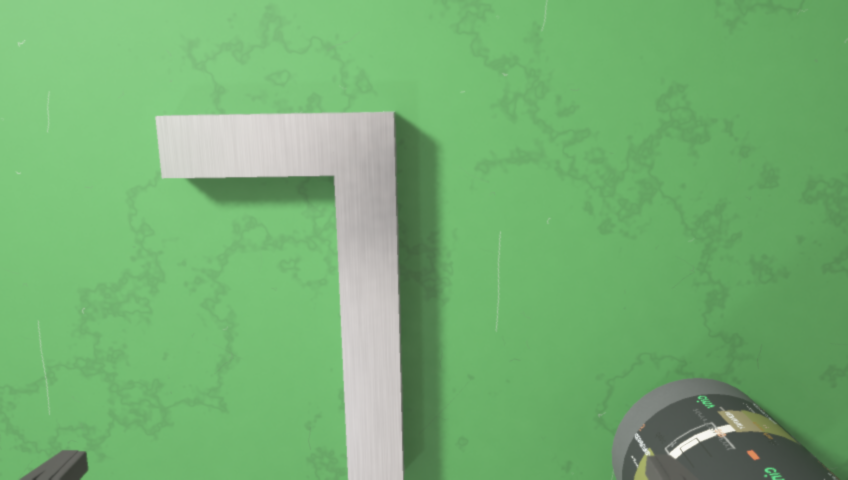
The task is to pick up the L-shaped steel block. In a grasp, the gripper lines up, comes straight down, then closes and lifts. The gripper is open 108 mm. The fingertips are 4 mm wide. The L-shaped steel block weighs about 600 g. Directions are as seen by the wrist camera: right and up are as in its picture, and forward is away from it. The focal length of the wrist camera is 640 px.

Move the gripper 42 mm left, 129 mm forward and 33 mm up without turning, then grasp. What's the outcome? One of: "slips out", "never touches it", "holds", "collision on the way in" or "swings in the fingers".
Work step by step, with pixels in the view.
Open fingertips: [152, 263] and [425, 266]
Their height above the table: 5 mm
Way in: clear.
The fingers overlap it by 11 mm from their tips.
Width at the pads: 21 mm
Once gripped, the pads press on it head-on.
Weight: about 600 g
Center of mass: [337, 263], 12 mm horizontally from the middle of where it's gripped
The pads can hold that.
Answer: holds

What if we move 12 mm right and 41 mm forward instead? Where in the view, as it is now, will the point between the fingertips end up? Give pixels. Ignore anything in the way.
[428, 407]
